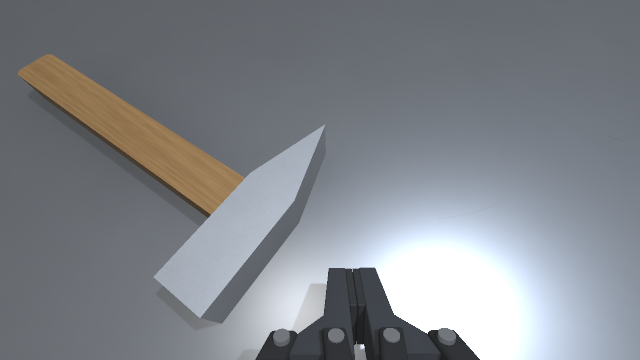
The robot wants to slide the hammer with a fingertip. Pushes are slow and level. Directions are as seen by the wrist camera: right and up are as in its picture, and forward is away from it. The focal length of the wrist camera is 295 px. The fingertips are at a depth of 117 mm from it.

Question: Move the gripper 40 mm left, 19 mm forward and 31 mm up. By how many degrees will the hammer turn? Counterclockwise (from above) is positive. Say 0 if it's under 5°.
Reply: 15

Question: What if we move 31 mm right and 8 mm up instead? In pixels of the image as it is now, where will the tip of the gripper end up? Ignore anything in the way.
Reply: (429, 266)

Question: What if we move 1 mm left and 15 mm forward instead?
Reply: (346, 274)
